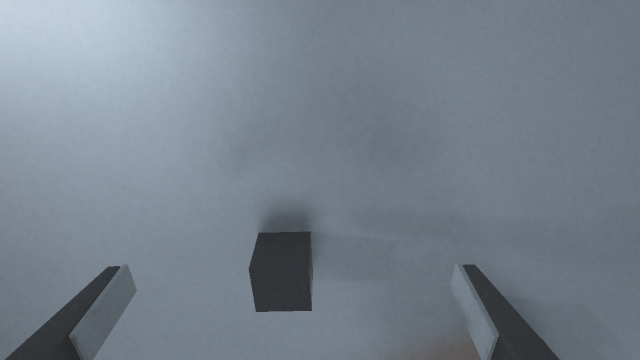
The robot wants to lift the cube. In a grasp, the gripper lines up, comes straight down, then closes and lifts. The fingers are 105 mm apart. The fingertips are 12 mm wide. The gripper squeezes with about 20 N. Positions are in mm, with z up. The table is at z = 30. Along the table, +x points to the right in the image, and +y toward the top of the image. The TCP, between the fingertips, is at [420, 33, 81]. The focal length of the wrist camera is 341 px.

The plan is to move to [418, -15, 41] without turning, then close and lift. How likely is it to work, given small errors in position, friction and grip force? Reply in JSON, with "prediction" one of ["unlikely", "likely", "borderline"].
{"prediction": "borderline"}

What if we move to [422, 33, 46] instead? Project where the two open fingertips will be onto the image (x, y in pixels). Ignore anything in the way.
[178, 218] and [428, 216]

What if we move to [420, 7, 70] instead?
[162, 307] and [431, 306]
